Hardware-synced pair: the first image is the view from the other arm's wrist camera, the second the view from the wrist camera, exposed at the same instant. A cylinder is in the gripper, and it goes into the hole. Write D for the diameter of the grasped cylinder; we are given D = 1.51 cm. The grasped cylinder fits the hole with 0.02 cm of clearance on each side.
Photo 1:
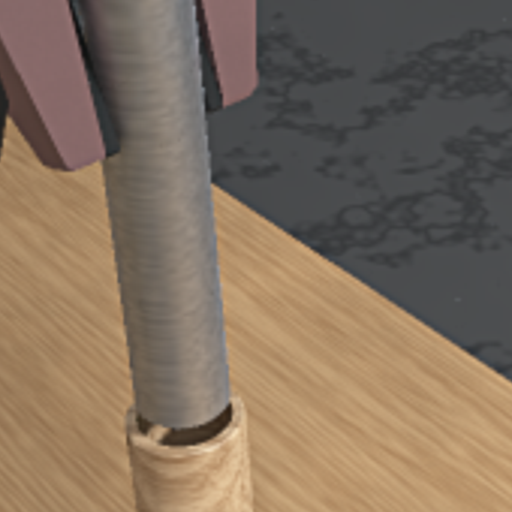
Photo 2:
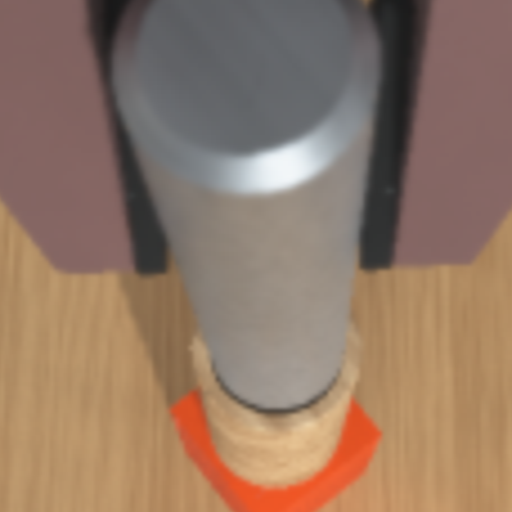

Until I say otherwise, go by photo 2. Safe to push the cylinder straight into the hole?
Yes. It's lined up and straight, so push it straight in.

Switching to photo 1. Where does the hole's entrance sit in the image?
x=184, y=415

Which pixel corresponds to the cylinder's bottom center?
x=183, y=403

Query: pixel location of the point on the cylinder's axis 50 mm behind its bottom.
x=152, y=134

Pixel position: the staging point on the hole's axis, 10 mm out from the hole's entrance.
x=179, y=365

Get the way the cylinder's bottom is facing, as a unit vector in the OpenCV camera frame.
[0.02, 0.81, 0.58]

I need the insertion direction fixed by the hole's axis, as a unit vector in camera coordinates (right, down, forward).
[0.03, 0.83, 0.55]

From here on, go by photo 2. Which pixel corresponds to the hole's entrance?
x=276, y=348

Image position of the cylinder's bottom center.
x=277, y=344

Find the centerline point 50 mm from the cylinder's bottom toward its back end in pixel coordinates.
x=264, y=232

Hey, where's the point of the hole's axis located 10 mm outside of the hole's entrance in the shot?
x=276, y=328

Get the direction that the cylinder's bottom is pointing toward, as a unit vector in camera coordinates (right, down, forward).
[0.06, 0.17, 0.98]

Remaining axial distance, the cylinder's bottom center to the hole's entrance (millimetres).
2 mm

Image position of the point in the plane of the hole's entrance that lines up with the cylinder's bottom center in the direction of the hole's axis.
x=277, y=348

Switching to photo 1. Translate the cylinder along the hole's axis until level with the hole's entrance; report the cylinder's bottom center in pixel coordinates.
x=185, y=414
